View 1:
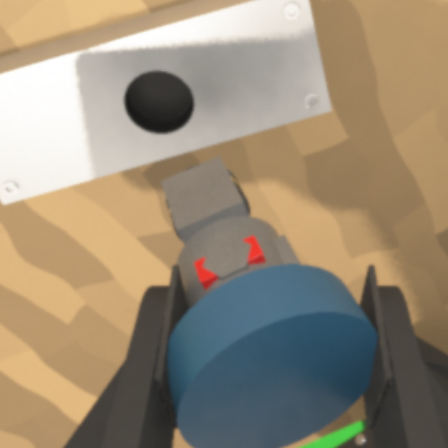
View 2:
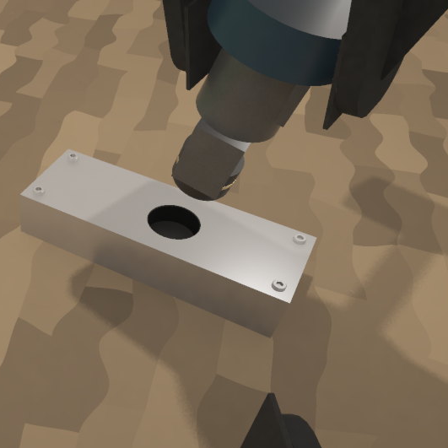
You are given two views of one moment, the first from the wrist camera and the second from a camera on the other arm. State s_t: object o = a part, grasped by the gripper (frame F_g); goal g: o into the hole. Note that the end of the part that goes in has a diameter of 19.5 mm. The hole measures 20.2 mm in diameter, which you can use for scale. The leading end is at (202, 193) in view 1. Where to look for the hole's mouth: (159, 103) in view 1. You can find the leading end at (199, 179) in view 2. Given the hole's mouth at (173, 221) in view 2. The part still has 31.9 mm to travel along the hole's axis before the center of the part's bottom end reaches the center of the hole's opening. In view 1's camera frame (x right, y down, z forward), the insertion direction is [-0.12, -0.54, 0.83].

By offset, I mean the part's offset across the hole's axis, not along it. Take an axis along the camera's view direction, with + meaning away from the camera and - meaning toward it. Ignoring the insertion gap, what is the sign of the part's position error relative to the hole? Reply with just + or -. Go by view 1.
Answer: +
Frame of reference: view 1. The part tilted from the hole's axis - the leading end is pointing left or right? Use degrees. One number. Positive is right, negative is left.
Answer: -13
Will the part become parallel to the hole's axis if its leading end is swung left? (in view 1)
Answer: no
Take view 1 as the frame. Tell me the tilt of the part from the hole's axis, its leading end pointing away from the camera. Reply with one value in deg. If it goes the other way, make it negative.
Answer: 0
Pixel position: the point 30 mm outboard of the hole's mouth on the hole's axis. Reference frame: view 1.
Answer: (152, 152)
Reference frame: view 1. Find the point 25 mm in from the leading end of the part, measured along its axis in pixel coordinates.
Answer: (228, 254)
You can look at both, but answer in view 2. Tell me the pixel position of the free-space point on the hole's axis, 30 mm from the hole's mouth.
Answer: (191, 155)
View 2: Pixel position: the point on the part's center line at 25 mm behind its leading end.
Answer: (234, 117)
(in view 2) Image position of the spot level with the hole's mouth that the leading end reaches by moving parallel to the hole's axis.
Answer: (179, 251)
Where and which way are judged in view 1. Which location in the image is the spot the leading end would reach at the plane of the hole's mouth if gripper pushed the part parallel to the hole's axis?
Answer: (201, 137)
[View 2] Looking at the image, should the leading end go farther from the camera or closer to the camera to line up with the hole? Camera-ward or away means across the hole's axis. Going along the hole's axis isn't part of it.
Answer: farther
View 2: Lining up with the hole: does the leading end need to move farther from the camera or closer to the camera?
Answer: farther
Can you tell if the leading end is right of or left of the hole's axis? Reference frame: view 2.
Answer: right
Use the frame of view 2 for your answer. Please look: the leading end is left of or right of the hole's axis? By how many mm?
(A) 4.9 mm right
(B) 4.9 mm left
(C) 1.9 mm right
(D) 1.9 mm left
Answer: A
